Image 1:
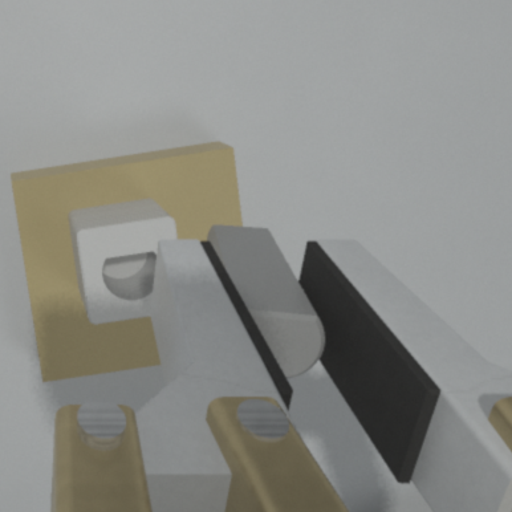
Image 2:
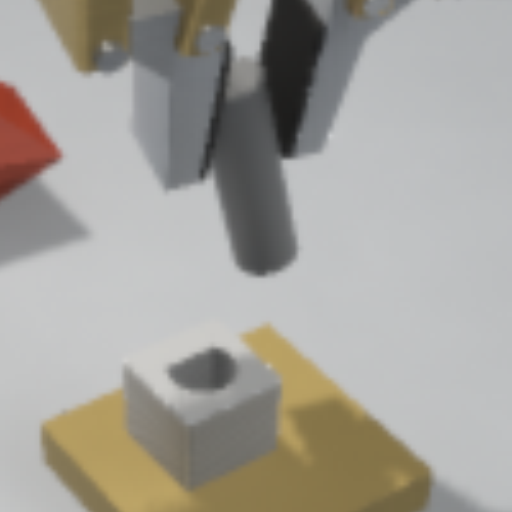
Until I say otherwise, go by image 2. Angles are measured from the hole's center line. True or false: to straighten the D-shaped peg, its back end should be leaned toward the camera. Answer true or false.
false

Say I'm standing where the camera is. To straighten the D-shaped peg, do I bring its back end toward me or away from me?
Away

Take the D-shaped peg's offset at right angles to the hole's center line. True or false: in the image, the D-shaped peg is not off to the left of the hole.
True

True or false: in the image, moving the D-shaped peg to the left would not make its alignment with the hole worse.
True

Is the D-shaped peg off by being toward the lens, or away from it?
Away from the lens, 17.3 mm.

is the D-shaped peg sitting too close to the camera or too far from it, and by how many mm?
too far from the camera, 17.3 mm

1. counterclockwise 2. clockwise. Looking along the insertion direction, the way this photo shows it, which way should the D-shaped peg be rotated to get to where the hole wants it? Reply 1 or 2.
1

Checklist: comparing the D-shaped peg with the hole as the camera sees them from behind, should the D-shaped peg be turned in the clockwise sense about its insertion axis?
No

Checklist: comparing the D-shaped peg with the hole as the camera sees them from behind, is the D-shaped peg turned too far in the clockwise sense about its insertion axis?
Yes

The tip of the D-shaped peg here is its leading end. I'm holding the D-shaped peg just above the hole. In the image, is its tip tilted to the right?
Yes

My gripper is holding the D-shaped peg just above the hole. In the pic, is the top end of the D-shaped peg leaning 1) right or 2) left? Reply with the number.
2

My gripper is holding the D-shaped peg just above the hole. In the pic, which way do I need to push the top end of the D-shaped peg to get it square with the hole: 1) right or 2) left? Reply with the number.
1
